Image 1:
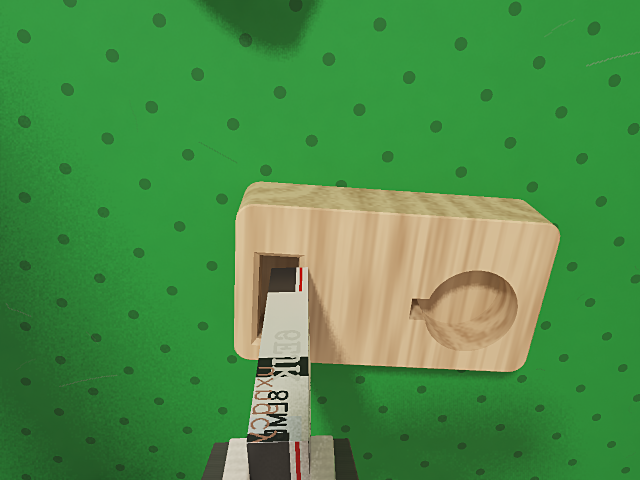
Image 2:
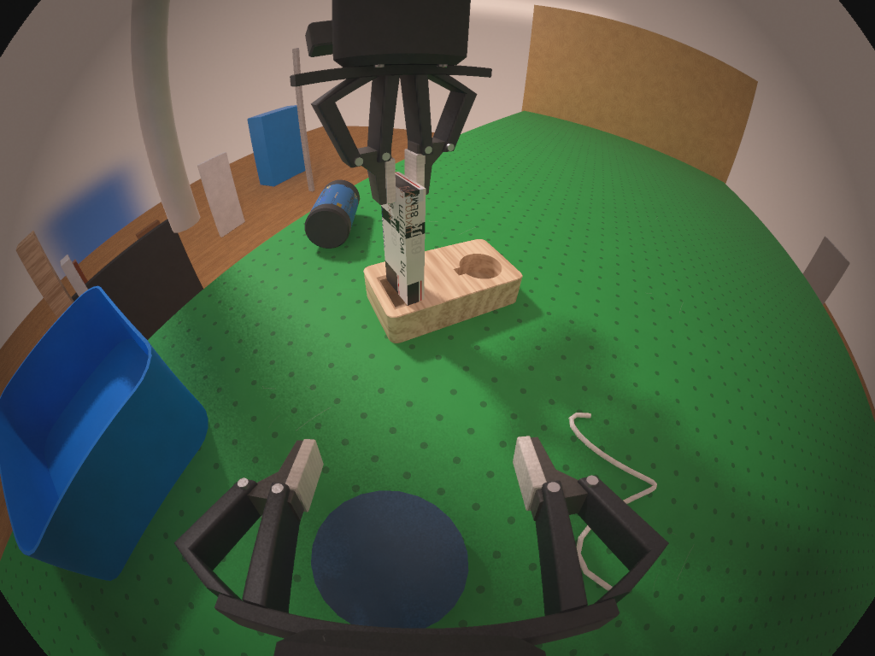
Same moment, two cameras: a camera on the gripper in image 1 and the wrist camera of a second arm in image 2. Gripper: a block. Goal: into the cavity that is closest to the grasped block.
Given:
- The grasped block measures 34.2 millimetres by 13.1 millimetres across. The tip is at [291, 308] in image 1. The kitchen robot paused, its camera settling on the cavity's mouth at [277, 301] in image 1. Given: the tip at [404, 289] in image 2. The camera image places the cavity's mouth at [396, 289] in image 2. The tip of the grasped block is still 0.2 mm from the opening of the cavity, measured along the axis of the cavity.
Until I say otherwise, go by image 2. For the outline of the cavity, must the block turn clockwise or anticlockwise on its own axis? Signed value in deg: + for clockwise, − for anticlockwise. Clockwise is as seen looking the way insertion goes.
5.4
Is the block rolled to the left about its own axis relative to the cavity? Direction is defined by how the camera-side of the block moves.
no
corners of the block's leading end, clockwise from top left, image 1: [271, 268], [307, 267], [310, 346], [276, 347]
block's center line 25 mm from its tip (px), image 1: [289, 347]
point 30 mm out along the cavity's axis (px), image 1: [272, 349]
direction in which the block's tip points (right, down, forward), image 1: [-0.03, -0.39, 0.92]
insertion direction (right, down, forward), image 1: [-0.03, -0.39, 0.92]
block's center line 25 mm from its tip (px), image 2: [403, 261]
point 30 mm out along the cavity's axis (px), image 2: [394, 255]
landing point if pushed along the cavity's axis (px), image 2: [404, 289]
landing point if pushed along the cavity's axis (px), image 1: [291, 308]
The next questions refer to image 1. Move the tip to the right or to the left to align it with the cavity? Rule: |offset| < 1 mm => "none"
left
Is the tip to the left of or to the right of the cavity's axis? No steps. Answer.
right
